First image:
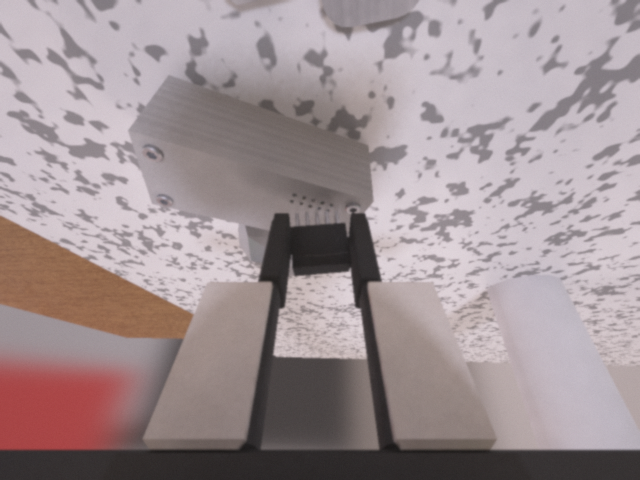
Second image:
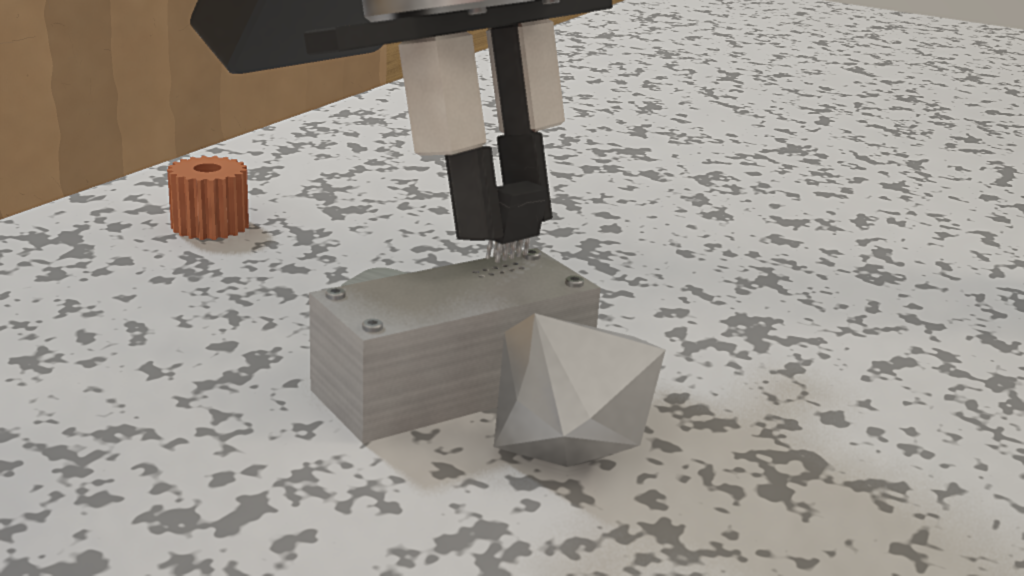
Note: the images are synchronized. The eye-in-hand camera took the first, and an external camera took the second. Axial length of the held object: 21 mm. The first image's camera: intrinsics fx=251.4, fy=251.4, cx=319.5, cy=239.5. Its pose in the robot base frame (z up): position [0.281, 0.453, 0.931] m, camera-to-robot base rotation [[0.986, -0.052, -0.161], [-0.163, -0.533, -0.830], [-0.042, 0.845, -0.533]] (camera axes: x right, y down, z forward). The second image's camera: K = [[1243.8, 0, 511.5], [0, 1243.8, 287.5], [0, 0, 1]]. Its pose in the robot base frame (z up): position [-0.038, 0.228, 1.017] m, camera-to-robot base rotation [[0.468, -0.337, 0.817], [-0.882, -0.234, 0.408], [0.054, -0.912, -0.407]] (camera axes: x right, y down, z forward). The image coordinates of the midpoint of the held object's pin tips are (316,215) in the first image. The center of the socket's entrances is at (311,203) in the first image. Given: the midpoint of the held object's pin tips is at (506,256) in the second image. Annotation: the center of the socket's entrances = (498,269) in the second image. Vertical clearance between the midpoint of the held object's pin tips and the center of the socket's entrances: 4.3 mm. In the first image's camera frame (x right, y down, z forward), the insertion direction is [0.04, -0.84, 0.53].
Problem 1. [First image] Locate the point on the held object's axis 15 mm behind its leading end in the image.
(320,252)
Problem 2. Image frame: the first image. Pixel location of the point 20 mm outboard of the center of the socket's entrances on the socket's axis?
(308,251)
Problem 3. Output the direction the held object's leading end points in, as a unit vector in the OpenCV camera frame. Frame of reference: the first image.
[-0.09, -0.87, 0.48]
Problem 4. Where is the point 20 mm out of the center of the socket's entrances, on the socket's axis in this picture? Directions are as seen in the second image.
(501,206)
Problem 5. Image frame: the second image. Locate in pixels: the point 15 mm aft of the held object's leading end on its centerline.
(515,208)
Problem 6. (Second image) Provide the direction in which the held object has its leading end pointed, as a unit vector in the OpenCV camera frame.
[-0.18, 0.92, 0.34]
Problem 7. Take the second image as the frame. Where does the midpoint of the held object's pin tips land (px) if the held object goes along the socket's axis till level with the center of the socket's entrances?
(505,269)
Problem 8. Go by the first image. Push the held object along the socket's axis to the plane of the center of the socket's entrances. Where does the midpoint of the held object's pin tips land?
(317,206)
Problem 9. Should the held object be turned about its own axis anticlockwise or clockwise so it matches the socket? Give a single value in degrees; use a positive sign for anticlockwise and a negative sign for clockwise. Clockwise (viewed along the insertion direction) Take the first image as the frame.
-20
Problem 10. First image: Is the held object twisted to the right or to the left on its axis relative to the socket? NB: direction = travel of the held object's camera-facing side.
left
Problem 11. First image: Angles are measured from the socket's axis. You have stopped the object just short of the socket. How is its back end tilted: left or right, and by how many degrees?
Right, 8°
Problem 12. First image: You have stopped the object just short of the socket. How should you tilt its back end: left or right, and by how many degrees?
Left, 8°
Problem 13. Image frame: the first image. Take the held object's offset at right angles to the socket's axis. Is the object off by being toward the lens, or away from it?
Away from the lens, 1 mm.
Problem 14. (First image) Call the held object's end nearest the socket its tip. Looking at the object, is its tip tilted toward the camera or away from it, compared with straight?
toward
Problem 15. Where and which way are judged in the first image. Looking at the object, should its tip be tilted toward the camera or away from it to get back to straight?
away
